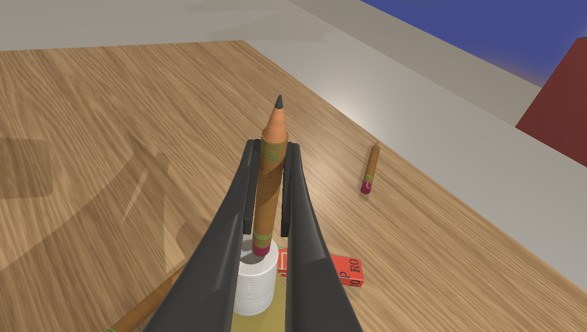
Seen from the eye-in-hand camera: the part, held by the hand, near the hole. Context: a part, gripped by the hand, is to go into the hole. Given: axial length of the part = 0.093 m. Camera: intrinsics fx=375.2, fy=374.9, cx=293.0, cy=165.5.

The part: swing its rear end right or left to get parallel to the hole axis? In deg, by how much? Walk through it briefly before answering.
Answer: Leading end at [260, 249]
50 mm back along its center line: [268, 185]
If it were straight, that would be at [266, 169]
The difference has a component of 3.1 px right
At about 2.62 px/mm, that's 3.1 / 2.62 = 1.2 mm
Its rear end leans asin(1.2 / 50) = 1° that way, so its leading end points left
Answer: left, 1°
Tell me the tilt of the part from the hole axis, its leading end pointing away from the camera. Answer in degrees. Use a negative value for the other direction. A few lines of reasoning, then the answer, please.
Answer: Leading end at [260, 249]
50 mm back along its center line: [268, 185]
If it were straight, that would be at [266, 169]
The difference has a component of 14.0 px closer to the camera
At about 1.75 px/mm, that's 14.0 / 1.75 = 8.0 mm
Its rear end leans asin(8.0 / 50) = 9° that way, so its leading end points farther from the camera
Answer: +9
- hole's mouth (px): [250, 251]
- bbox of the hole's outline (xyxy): [235, 239, 266, 264]
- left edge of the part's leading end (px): [253, 248]
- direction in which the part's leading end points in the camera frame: [-0.13, 0.65, 0.75]
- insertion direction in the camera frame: [-0.10, 0.76, 0.64]
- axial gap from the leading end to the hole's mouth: 2.4 mm
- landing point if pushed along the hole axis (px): [260, 252]
